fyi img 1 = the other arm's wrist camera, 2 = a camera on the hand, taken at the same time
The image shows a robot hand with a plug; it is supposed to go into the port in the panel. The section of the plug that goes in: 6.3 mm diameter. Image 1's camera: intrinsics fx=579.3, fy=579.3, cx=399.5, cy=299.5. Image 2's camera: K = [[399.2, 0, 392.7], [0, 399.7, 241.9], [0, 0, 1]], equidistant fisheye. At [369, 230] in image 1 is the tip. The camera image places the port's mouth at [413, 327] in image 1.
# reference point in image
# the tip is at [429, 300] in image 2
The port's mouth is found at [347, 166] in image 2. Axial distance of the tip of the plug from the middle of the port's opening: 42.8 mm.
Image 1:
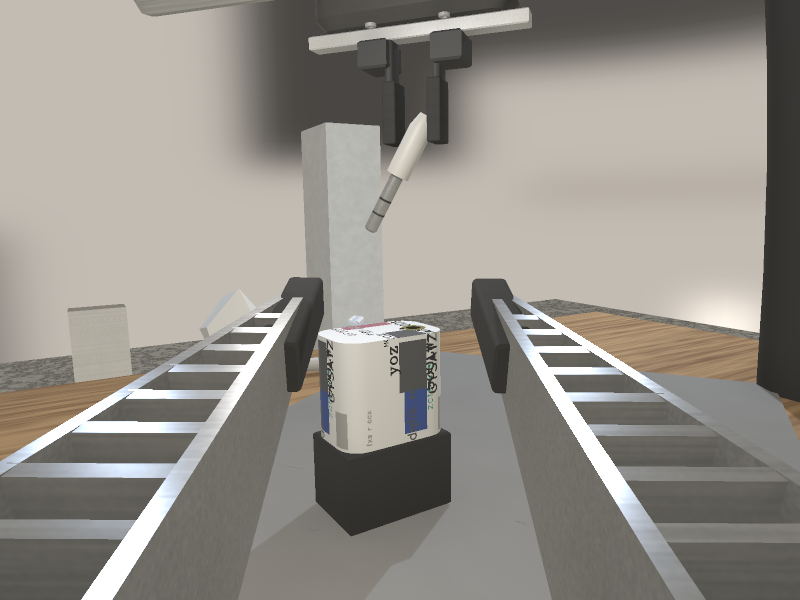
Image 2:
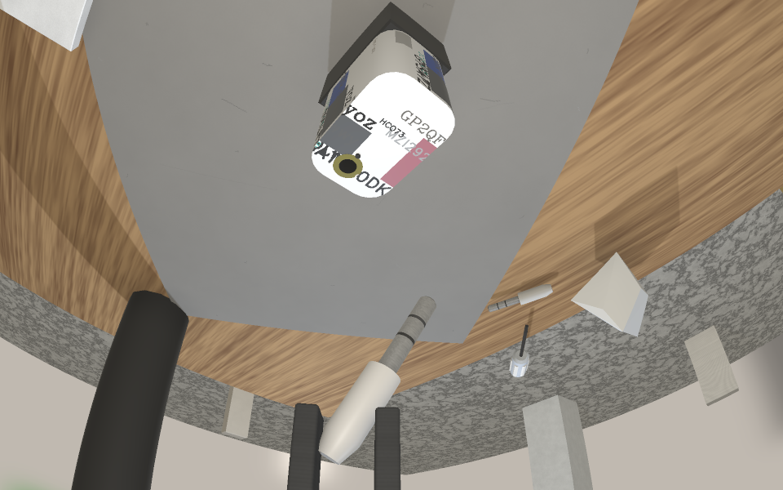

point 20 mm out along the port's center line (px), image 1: [412, 283]
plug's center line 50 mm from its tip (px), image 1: [417, 136]
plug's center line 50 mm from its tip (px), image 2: [348, 427]
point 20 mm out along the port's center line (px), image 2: [342, 202]
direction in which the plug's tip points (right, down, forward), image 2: [0.49, -0.64, 0.59]
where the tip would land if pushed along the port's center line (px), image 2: [422, 212]
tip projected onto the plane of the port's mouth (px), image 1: [371, 316]
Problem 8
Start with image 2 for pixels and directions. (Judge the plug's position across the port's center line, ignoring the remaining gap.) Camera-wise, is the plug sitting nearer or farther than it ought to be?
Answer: farther
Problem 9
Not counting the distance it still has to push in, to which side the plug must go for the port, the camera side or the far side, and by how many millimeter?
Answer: To the camera side, 23 mm.
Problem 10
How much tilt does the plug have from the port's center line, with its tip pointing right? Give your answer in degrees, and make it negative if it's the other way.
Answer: 30
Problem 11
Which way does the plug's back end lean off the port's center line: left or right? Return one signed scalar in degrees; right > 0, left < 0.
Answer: -30
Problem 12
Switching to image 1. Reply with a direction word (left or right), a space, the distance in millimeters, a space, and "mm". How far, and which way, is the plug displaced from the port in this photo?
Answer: left 19 mm
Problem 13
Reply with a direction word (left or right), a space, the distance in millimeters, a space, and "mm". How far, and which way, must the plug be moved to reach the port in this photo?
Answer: right 19 mm
